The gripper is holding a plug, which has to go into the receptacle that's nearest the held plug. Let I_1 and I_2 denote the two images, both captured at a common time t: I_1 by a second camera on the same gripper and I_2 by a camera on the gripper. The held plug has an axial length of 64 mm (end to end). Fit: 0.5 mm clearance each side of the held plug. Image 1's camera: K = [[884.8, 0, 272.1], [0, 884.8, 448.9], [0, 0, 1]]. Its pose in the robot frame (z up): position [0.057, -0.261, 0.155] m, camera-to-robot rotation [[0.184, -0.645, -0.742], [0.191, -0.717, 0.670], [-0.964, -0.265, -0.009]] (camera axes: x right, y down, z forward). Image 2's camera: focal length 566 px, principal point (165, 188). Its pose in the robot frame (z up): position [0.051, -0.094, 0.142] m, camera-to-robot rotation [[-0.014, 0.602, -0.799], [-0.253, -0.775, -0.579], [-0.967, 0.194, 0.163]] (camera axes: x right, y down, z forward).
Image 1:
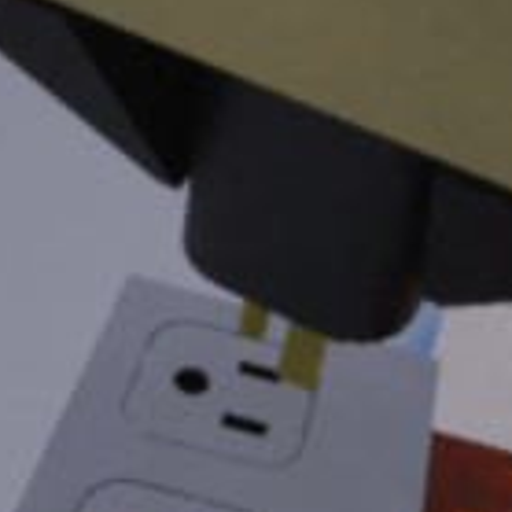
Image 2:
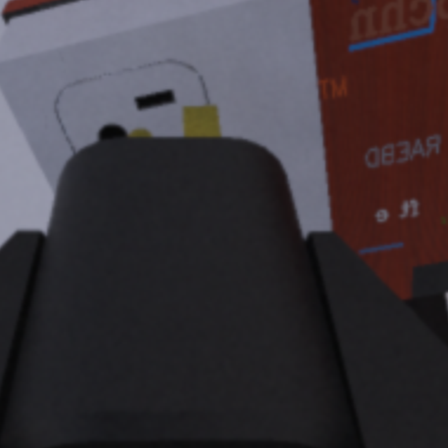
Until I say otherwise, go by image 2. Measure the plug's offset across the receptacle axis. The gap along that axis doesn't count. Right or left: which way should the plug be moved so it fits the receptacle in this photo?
left
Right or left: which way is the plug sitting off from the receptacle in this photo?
right
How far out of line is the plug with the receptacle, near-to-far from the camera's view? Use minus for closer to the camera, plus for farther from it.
-5.9 mm
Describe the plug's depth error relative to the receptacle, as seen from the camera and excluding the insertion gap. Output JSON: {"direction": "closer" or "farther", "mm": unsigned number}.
{"direction": "closer", "mm": 5.9}
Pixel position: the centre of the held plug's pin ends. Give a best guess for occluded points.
(171, 136)
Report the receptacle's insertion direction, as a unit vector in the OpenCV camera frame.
[0.00, -0.65, 0.76]
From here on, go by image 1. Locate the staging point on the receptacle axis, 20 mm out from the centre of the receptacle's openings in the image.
(241, 306)
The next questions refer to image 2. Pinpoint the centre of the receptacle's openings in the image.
(139, 130)
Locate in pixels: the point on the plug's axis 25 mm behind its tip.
(173, 229)
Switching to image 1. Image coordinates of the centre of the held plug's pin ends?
(282, 346)
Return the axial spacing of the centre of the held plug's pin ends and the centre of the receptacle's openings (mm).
10.3
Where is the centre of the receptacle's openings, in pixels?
(224, 389)
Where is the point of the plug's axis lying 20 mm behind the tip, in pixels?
(307, 253)
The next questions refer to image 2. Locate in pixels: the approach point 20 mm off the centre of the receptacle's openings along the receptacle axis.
(136, 192)
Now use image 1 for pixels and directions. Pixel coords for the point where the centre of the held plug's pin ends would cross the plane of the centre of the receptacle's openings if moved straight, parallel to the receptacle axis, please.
(272, 386)
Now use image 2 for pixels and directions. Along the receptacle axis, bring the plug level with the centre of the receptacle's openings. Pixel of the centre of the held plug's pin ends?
(171, 107)
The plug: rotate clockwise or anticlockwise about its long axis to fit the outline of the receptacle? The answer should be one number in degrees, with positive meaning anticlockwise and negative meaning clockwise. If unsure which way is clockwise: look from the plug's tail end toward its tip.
+14.1
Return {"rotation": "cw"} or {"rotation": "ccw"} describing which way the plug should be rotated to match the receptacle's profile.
{"rotation": "ccw"}
